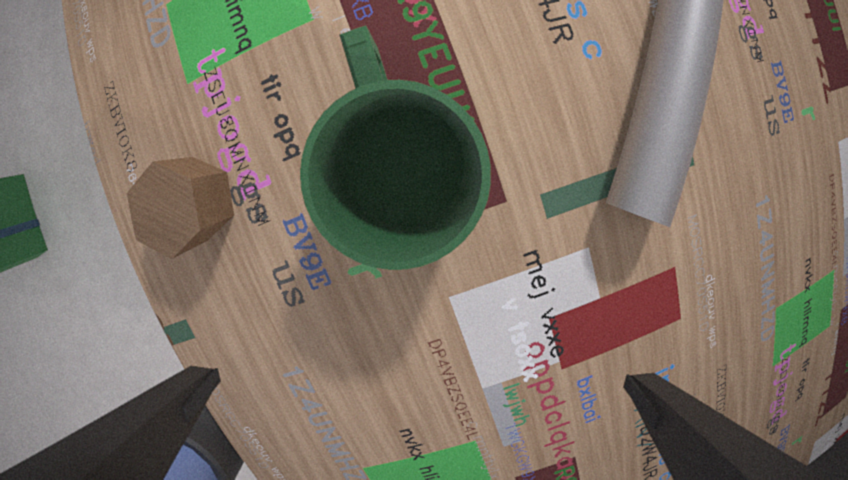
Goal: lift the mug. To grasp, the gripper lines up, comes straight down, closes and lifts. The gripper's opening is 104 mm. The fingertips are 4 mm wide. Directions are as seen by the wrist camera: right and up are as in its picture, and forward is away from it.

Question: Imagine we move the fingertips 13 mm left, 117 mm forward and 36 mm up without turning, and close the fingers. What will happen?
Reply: A finger catches its edge, and pushes it aside.

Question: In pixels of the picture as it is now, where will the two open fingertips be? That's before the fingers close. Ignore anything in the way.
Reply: (299, 238) and (498, 241)

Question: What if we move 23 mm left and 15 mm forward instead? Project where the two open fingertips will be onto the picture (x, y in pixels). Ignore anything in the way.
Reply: (177, 352) and (524, 370)
